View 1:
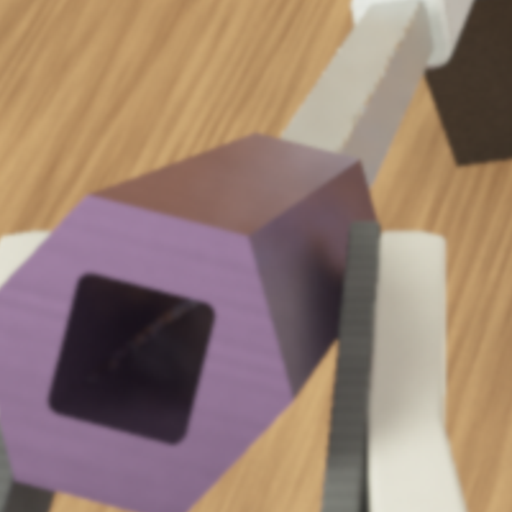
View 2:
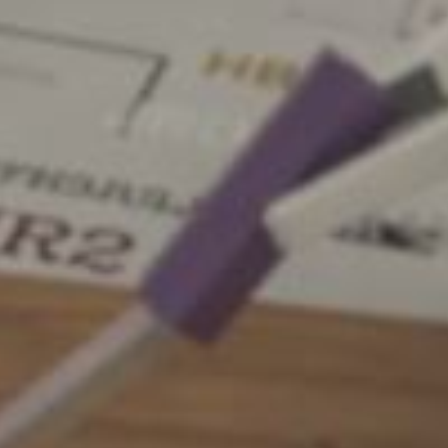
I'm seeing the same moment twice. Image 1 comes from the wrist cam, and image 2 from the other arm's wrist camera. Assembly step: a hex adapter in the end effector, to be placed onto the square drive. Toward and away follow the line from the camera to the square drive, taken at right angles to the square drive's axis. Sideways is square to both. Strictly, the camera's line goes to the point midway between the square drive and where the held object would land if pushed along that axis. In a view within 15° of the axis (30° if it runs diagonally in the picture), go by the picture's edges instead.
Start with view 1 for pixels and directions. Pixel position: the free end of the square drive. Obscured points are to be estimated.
x=292, y=224
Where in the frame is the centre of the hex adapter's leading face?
x=285, y=237
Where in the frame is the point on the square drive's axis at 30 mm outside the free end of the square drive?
x=191, y=405
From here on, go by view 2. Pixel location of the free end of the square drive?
x=159, y=323
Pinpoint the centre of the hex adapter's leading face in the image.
x=172, y=313
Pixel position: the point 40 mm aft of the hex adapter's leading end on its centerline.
x=344, y=102
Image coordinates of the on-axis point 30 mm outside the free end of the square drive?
x=319, y=198
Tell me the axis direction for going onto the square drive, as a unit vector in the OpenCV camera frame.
[-0.79, 0.58, 0.21]
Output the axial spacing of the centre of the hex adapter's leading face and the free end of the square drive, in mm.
2.4 mm
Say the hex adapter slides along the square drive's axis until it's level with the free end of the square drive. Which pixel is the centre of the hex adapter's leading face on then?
x=160, y=323
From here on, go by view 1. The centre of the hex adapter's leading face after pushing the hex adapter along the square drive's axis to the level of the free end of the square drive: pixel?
x=292, y=225
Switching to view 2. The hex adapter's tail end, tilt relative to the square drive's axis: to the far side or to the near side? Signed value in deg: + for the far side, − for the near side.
-4
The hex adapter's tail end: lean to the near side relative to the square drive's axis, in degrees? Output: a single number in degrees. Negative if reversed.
4
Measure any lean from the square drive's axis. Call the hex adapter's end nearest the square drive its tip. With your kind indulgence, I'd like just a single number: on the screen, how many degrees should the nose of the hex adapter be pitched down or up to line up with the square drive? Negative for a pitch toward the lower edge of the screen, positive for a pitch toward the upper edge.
+12°
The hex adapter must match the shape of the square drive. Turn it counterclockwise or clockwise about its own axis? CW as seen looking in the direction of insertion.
Counterclockwise
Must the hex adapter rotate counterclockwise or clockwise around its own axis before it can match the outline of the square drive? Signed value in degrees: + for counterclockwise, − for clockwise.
23
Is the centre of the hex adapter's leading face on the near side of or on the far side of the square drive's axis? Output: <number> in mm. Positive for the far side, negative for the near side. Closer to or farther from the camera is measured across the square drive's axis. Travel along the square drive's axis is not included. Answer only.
0.1
